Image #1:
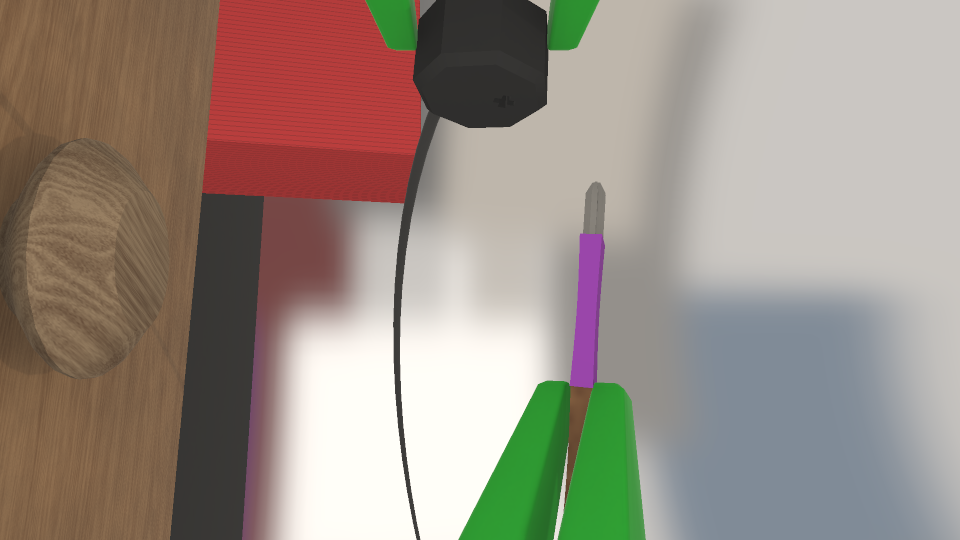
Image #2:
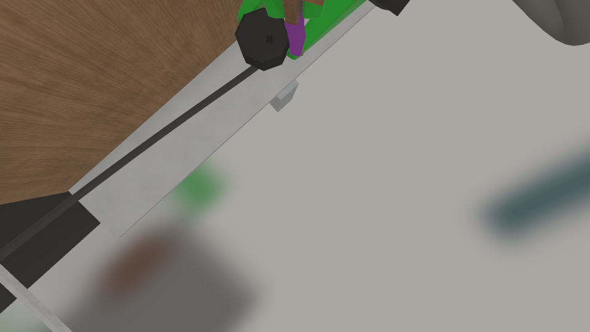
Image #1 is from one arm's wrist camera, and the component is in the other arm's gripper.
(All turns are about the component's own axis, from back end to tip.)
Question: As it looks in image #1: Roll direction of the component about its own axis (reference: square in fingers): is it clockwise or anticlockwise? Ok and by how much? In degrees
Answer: clockwise, 17°
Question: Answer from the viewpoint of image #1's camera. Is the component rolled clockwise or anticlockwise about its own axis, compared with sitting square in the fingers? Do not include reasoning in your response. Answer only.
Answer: clockwise
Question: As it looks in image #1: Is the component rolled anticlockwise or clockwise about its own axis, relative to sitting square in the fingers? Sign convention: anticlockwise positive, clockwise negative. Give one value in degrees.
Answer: -17
